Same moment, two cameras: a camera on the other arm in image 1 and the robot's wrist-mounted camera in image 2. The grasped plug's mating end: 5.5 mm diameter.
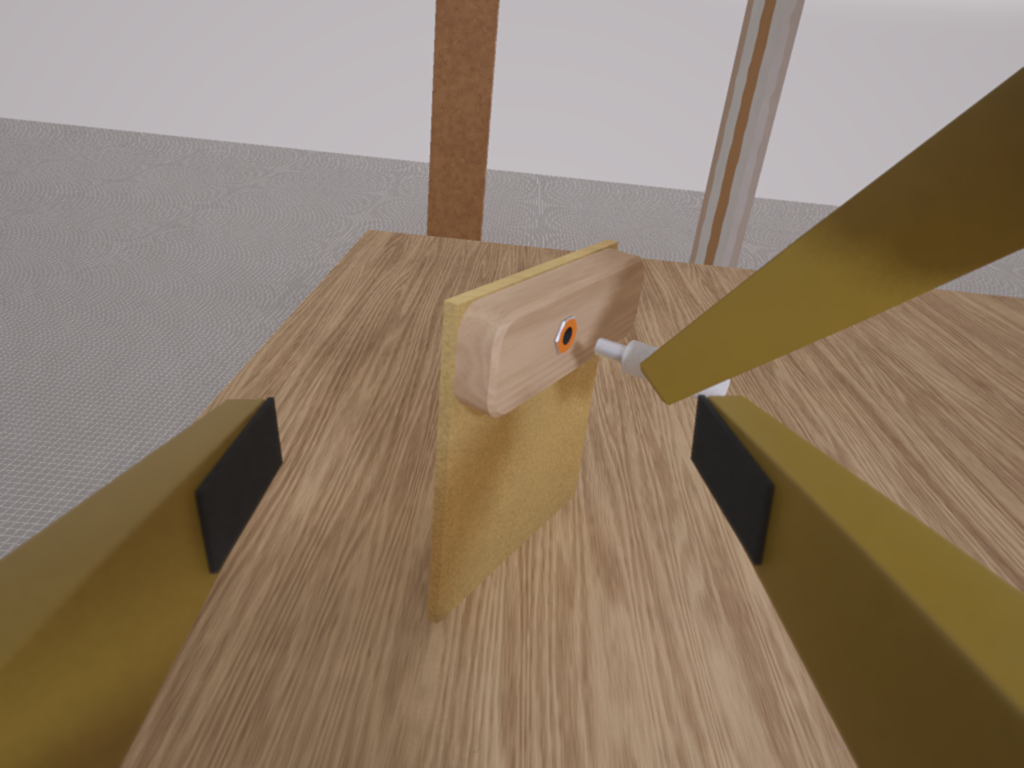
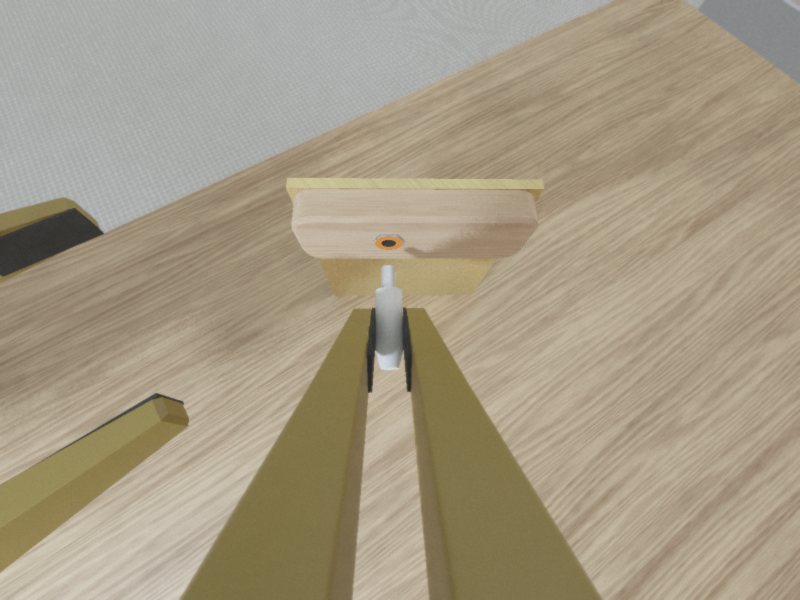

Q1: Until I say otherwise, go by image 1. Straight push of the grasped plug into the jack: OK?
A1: Yes. It's lined up and straight, so push it straight in.
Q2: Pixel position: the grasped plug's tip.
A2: x=596, y=345
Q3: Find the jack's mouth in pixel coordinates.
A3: x=567, y=335
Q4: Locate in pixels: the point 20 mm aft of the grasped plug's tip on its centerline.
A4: x=656, y=365
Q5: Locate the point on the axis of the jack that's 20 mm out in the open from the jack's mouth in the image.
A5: x=624, y=355
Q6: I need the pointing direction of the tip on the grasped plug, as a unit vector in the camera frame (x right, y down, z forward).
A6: [-0.83, -0.32, 0.46]
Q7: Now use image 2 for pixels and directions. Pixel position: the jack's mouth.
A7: x=388, y=243
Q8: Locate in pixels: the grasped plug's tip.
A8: x=388, y=266
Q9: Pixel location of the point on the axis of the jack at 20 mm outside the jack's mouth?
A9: x=389, y=288
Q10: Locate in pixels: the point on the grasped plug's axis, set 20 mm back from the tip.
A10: x=389, y=313
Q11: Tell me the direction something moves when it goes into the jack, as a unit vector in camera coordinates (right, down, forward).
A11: [-0.02, -0.94, 0.33]
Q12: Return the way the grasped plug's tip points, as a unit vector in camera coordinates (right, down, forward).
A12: [-0.02, -0.94, 0.33]
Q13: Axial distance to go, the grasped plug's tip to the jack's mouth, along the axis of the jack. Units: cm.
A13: 1.06 cm
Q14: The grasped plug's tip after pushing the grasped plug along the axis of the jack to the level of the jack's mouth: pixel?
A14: x=388, y=243
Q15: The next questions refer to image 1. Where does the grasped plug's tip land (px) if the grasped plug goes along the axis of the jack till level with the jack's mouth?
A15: x=567, y=335
